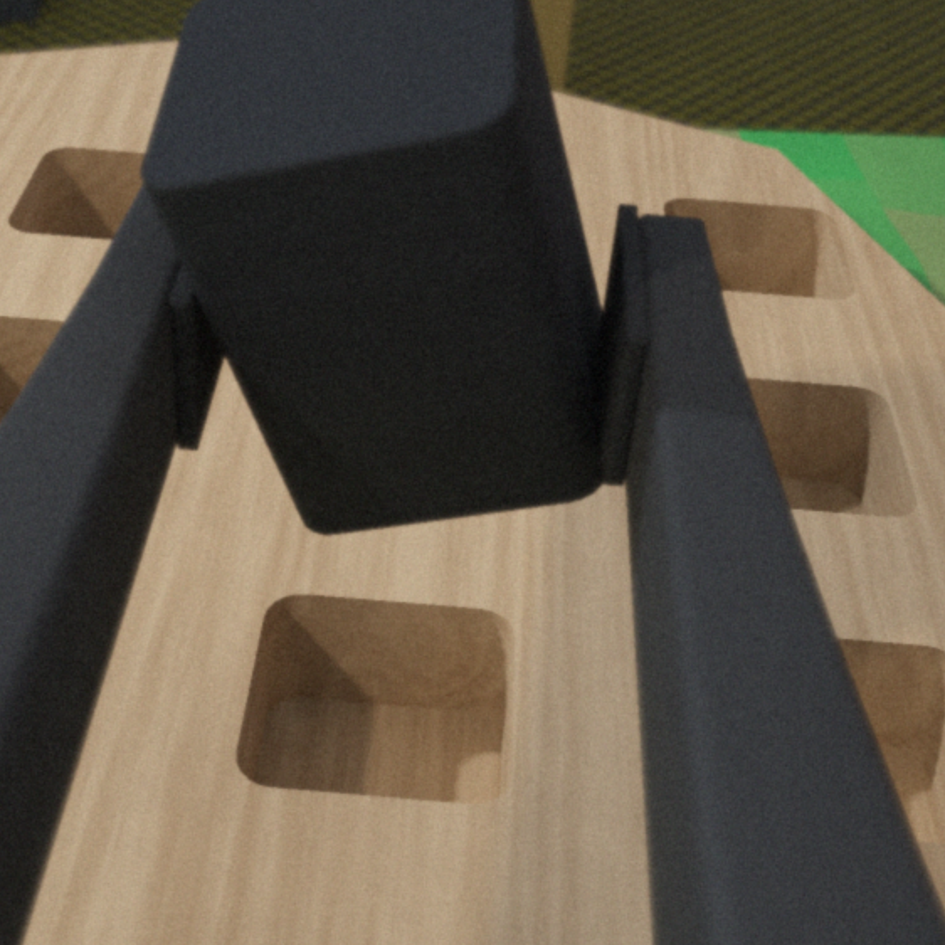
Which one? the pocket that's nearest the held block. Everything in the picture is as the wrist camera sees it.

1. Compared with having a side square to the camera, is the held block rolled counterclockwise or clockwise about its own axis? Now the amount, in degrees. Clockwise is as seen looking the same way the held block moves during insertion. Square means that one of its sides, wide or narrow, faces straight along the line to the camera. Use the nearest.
Clockwise, 15 deg
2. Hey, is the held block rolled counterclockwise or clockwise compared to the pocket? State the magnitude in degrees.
0 deg
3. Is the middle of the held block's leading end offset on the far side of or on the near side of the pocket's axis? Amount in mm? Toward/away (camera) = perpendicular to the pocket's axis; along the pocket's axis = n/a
Near side, 6 mm
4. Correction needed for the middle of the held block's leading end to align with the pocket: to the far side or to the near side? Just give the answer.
Far side
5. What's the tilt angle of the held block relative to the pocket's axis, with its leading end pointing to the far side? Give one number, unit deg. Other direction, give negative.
8
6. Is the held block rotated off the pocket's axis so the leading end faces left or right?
Right
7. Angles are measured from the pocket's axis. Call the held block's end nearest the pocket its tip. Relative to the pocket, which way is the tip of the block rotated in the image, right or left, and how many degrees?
Right, 17 degrees
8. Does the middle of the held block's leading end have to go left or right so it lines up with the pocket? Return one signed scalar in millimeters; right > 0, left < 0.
-6
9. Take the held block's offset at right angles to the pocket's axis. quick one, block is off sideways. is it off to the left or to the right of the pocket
to the right
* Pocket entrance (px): (382, 692)
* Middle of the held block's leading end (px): (456, 408)
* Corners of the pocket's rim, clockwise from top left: (269, 591), (515, 611), (511, 807), (229, 784)
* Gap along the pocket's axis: 45 mm
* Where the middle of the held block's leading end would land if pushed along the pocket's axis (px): (428, 732)
